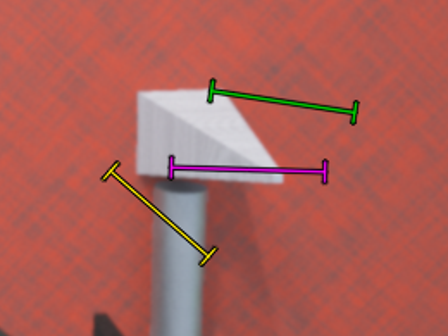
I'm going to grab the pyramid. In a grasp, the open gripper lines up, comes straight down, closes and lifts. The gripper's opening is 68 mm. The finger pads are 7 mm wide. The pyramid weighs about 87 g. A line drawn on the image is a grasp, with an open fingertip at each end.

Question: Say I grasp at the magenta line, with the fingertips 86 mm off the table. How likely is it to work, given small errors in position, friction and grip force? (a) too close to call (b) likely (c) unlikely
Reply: b
